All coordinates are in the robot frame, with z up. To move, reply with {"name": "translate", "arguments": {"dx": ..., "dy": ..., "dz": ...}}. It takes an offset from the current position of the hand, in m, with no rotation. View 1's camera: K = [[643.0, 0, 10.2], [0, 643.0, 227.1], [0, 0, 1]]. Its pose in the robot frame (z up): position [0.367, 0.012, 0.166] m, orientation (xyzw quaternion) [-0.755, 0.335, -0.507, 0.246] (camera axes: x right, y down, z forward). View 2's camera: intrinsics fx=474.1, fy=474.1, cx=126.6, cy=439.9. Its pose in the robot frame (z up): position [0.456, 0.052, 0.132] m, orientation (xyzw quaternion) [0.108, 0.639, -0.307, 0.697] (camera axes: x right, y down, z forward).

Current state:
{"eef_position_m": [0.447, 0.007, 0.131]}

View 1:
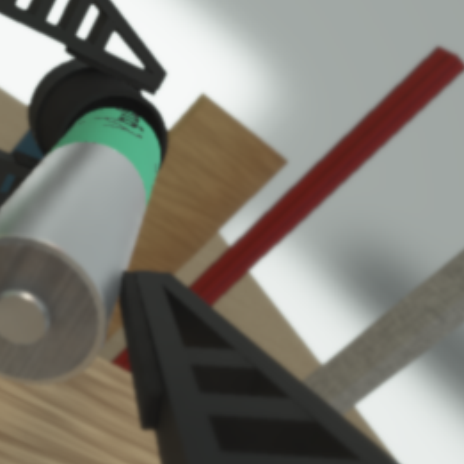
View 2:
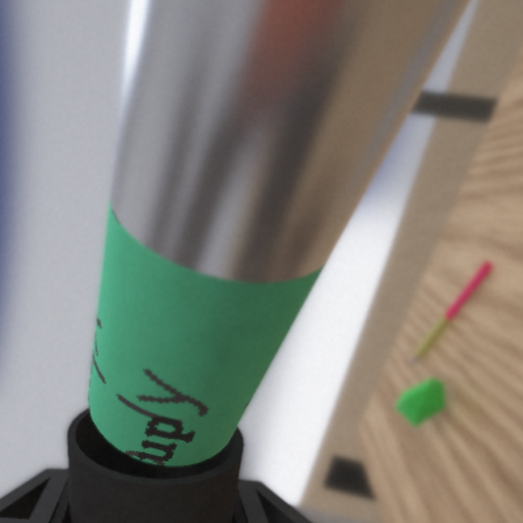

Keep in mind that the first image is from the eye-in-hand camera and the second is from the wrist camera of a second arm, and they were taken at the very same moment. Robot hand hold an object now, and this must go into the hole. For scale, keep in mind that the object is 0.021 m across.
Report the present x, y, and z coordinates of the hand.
[0.447, 0.007, 0.131]
